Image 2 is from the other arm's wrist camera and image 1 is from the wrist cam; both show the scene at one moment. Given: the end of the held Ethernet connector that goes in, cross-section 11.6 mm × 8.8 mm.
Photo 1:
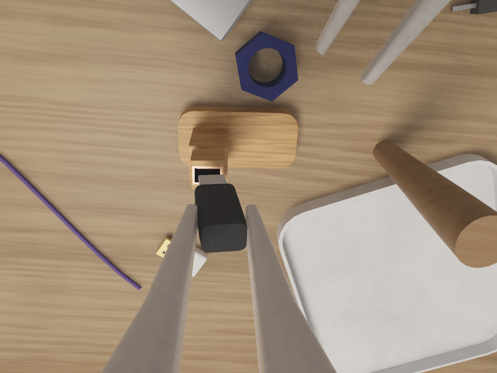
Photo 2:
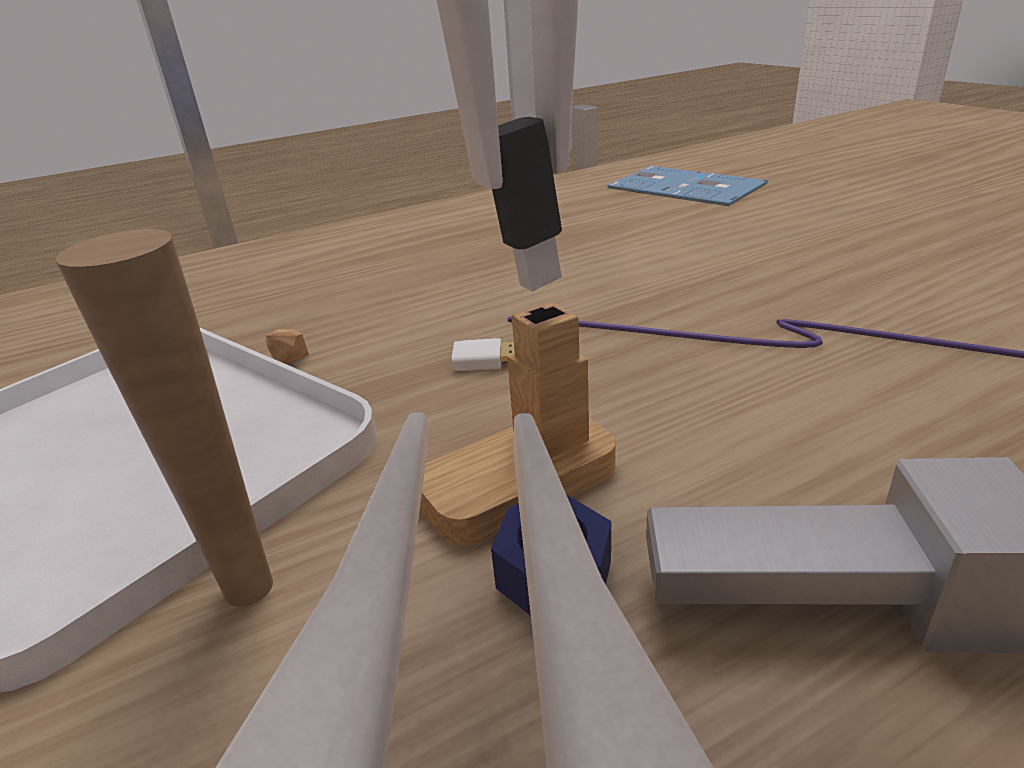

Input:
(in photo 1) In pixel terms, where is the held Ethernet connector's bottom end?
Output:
(211, 181)

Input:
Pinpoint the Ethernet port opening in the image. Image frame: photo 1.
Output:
(207, 175)

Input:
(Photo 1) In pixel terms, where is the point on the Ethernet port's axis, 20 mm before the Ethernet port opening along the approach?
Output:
(205, 192)

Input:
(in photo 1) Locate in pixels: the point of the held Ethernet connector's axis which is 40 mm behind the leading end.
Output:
(221, 226)

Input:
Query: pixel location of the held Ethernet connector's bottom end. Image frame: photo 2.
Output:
(541, 282)

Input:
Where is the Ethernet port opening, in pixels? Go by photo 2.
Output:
(544, 315)

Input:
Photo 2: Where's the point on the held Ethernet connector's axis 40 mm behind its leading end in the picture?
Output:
(517, 155)

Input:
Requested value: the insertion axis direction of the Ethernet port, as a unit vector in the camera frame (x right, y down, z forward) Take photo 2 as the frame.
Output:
[0.07, 0.85, 0.52]

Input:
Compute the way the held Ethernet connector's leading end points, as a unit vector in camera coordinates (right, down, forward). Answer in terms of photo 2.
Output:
[0.19, 0.82, 0.54]

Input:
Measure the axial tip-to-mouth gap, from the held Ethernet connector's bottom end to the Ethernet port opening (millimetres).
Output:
13.3 mm

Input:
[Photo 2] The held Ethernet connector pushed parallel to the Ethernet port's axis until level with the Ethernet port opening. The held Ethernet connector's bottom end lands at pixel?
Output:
(543, 320)

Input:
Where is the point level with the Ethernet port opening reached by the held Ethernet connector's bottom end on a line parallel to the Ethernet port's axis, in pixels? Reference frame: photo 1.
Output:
(212, 170)

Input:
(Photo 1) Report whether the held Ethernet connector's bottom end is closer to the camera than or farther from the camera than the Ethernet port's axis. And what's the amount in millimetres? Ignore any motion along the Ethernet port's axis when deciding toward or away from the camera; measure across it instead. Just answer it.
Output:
Closer, 2.8 mm

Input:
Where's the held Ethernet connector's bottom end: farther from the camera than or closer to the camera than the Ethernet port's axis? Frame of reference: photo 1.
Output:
Closer

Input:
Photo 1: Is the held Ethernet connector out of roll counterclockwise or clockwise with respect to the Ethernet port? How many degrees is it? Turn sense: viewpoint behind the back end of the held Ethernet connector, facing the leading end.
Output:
0°

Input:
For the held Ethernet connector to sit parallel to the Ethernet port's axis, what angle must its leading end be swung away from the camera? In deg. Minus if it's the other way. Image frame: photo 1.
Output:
1

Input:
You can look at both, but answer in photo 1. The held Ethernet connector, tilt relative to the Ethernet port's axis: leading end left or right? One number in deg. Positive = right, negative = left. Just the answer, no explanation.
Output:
-7

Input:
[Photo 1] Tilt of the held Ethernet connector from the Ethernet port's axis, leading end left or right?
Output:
Left

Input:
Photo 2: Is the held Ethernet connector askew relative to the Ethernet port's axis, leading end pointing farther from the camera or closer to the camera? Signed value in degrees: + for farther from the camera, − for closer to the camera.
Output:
2
